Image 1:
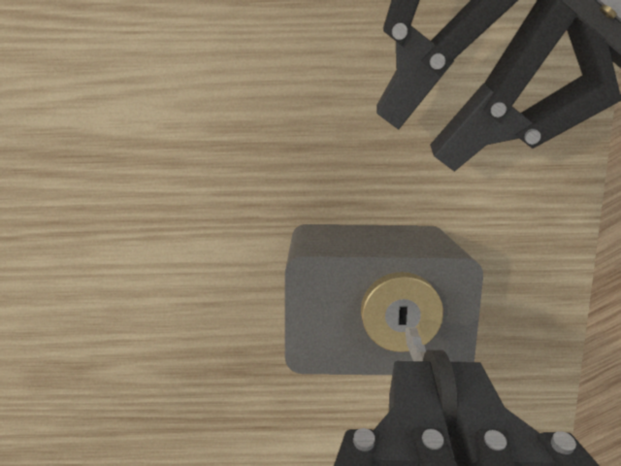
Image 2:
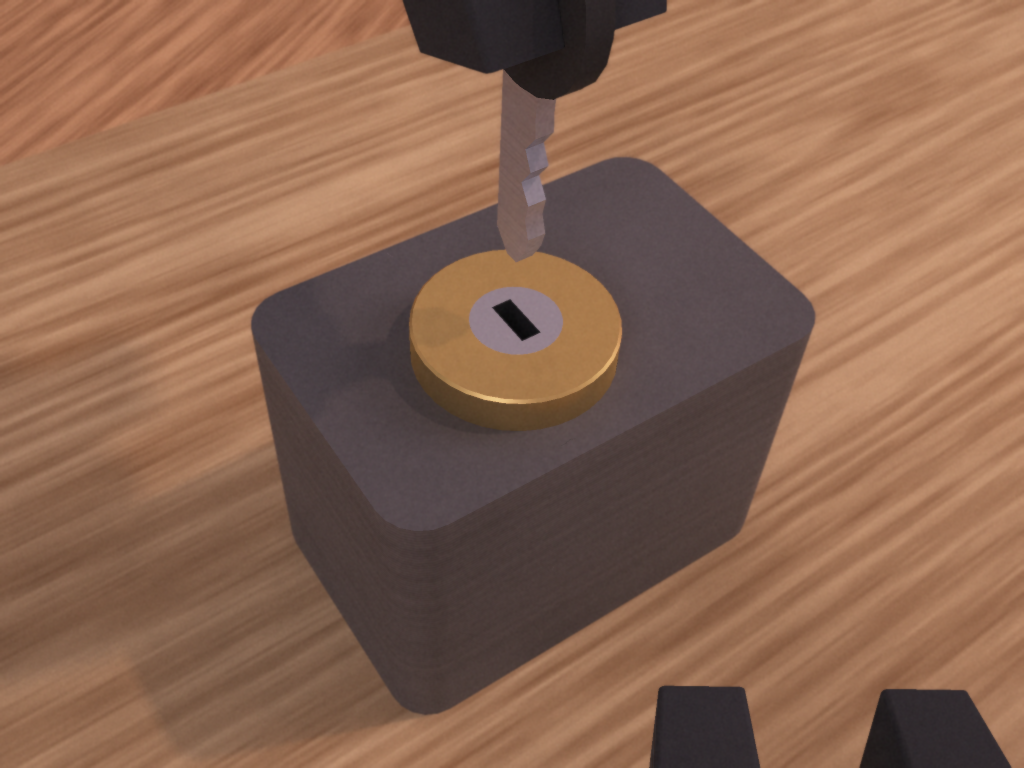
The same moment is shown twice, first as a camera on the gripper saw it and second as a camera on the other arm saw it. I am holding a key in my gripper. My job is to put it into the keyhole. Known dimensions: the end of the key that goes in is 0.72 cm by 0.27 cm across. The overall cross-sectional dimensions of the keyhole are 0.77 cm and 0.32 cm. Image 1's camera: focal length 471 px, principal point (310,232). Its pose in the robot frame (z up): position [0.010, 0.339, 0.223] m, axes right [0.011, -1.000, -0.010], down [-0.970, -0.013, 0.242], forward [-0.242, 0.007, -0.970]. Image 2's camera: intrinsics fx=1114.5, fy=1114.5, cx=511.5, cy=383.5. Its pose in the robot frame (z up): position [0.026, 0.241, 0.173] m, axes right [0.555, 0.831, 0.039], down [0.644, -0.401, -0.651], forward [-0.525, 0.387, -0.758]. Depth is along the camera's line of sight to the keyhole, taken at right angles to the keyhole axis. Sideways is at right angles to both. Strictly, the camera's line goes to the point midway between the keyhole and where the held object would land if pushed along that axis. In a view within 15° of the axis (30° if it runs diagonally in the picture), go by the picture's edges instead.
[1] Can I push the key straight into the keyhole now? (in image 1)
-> Yes. It's lined up and straight, so slide it straight in.
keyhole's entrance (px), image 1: (402,315)
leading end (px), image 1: (409,330)
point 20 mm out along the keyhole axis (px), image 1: (413,340)
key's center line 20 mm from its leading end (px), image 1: (422,359)
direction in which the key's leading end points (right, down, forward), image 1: [0.01, -0.24, 0.97]
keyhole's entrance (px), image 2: (516,320)
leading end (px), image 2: (519,254)
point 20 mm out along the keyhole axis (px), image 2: (522,210)
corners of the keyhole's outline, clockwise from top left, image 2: (491,307), (510,299), (540,332), (522,341)
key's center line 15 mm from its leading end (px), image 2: (525,162)
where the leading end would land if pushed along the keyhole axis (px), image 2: (515,320)
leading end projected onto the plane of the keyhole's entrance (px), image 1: (402,315)
